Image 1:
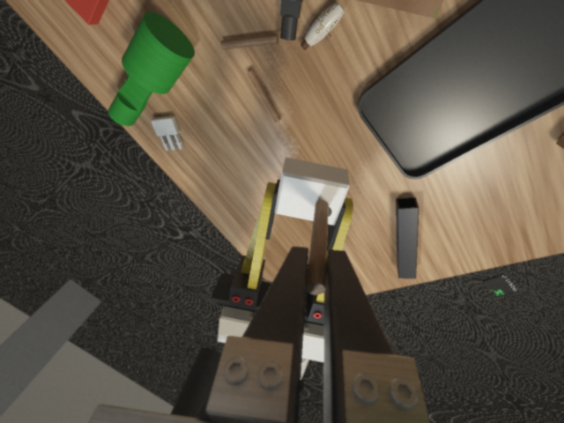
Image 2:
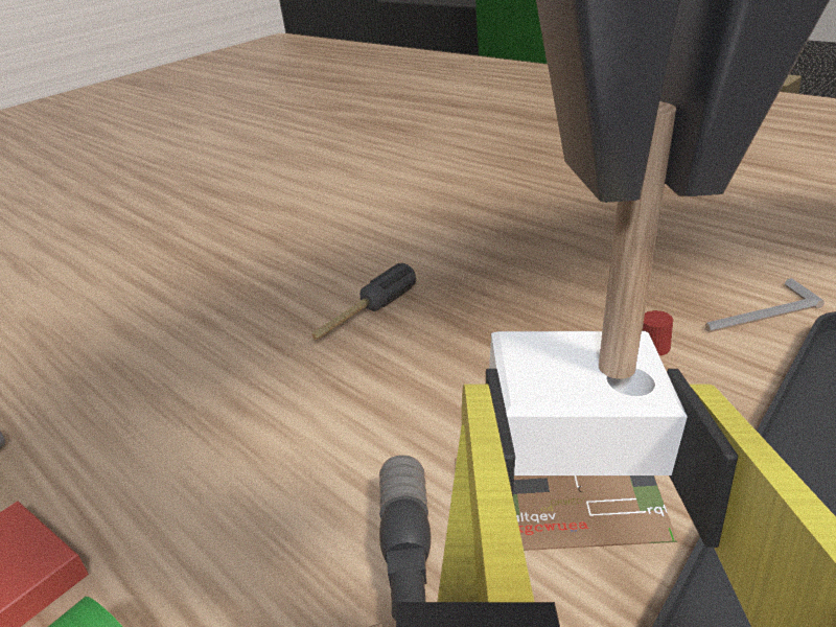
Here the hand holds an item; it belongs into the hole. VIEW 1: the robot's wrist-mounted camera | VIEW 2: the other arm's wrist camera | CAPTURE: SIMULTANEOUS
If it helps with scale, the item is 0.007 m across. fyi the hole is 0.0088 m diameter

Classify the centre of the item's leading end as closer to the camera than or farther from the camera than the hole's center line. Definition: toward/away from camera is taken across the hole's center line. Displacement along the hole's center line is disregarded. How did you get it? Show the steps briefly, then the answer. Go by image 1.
Image 1: tip at (321, 205), hole at (323, 211)
Image 2: tip at (616, 367), hole at (630, 381)
Let g be the gap along the axis, d the offset away from image 1's camera, and s the offset to the right in image 1
s ≈ -0.7 mm
In image 1 it looks -3.1 mm out along the axis: 0.63 g + 0.78 d = -3.1
In image 2 it looks 2.0 mm out along the axis: 0.8 g - 0.49 d + 0.34 s = 2.0
Solving: g = 0.2 mm, d = -4.2 mm
Answer: Closer

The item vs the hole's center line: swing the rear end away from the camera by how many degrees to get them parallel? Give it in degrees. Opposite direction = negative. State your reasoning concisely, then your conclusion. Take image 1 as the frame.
If it were straight, the item would be seen about 37° from end-on
It's seen about 37° from end-on
Its rear end leans 37 - 37 = 0°
Answer: 0

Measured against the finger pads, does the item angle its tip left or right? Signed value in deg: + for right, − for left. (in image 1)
2

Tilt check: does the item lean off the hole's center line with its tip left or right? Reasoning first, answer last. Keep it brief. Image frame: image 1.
Tip at (321, 205)
30 mm back along its center line: (318, 249)
If it were straight, that would be at (321, 249)
The difference has a component of 2.9 px left
At about 2.45 px/mm, that's 2.9 / 2.45 = 1.2 mm
Its rear end leans asin(1.2 / 30) = 2° that way, so its tip points right
Answer: Right

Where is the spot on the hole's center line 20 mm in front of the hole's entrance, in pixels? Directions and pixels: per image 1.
(323, 239)

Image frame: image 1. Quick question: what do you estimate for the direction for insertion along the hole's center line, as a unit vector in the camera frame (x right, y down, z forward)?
[0.12, -0.62, 0.77]

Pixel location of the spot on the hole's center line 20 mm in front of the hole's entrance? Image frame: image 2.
(649, 288)

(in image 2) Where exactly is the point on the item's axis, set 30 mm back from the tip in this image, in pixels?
(636, 224)

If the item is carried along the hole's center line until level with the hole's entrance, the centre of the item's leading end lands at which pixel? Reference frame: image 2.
(616, 368)

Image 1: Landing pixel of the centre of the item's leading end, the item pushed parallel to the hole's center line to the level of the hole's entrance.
(321, 205)
